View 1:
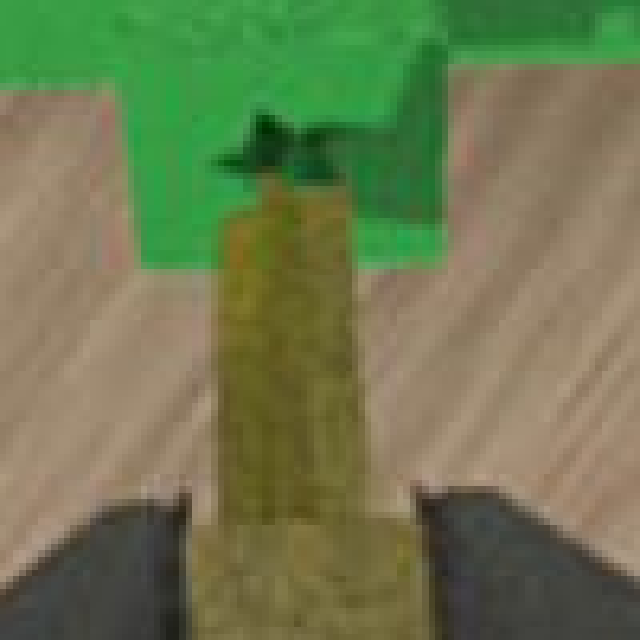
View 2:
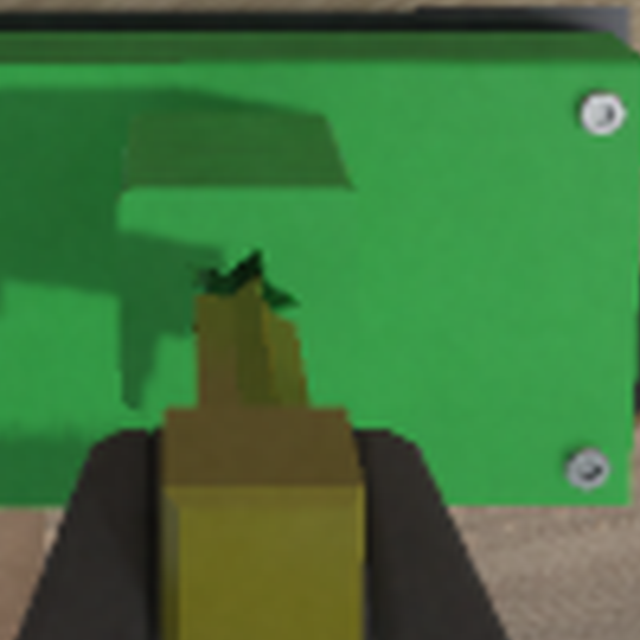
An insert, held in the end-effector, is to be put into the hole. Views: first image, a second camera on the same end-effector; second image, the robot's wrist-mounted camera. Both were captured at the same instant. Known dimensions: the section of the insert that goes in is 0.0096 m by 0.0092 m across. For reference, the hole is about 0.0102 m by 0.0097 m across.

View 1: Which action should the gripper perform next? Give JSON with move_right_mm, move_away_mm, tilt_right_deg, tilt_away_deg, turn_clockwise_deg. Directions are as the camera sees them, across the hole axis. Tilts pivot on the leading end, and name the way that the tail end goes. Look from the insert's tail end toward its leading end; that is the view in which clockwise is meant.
{"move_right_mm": 0.0, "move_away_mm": 0.1, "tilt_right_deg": 0, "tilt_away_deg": 0, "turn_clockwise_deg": 0}
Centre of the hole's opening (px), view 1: [285, 163]
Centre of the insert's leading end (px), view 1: [287, 214]
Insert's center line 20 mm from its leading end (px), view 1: [299, 454]
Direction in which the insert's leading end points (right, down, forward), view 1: [-0.02, -0.69, 0.73]
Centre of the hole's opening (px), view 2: [238, 301]
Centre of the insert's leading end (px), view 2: [240, 323]
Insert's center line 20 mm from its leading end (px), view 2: [249, 427]
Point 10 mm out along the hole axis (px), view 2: [242, 346]
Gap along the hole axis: 0.0050 m
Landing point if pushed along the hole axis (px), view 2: [238, 302]
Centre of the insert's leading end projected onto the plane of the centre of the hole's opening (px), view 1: [285, 162]
